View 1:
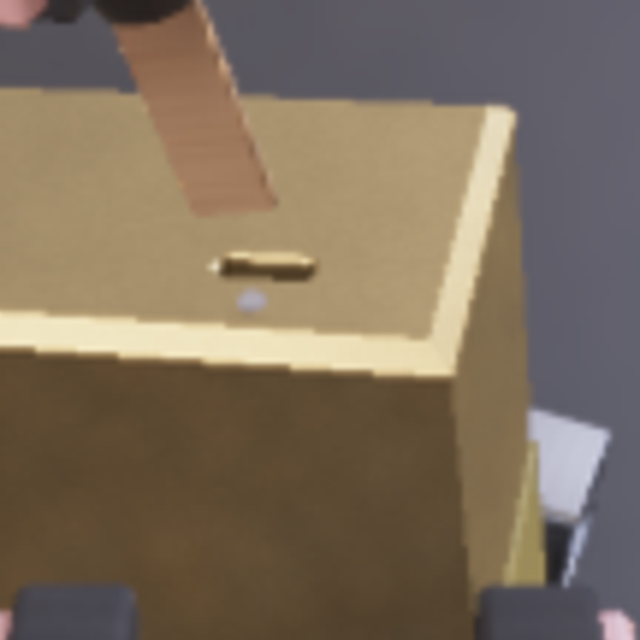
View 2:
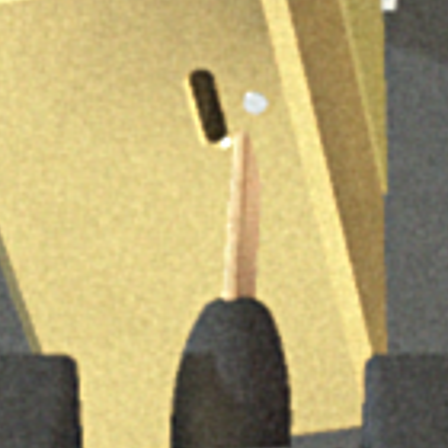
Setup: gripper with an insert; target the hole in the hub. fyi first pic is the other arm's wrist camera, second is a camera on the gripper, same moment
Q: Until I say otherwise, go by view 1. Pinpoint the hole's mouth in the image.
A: (265, 267)
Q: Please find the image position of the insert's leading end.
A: (236, 209)
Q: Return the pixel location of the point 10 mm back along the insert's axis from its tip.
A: (188, 93)
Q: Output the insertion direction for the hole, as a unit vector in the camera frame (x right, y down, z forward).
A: [0.10, 0.77, 0.63]
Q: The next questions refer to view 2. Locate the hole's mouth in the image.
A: (208, 109)
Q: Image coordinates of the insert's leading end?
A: (248, 159)
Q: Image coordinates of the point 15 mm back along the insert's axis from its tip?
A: (239, 300)
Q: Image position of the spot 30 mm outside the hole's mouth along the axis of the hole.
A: (179, 328)
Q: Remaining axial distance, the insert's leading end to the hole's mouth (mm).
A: 9.0 mm
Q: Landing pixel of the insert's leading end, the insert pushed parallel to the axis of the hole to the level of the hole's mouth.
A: (253, 101)
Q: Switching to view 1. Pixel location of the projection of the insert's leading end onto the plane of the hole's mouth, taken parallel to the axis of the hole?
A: (252, 302)
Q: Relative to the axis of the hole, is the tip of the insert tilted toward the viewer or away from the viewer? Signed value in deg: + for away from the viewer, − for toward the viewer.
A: -7
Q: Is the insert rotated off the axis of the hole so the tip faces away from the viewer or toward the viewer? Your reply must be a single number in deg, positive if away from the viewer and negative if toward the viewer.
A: -7
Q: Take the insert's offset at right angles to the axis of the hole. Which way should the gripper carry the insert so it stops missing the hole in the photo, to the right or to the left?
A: It should carry it to the right.
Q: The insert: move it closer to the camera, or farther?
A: Farther
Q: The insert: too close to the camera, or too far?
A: Too close
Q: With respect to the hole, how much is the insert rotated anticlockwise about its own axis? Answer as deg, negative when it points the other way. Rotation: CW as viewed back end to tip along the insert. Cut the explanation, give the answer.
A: -4
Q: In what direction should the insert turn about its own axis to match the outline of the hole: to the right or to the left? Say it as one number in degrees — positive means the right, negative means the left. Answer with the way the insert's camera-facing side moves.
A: +4
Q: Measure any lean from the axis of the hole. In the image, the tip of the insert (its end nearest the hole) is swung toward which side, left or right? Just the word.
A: right
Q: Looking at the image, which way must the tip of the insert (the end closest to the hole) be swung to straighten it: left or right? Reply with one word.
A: left
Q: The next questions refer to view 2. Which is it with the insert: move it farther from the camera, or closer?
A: Move it farther from the camera, 1.3 mm.
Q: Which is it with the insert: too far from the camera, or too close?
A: Too close to the camera, 1.3 mm.
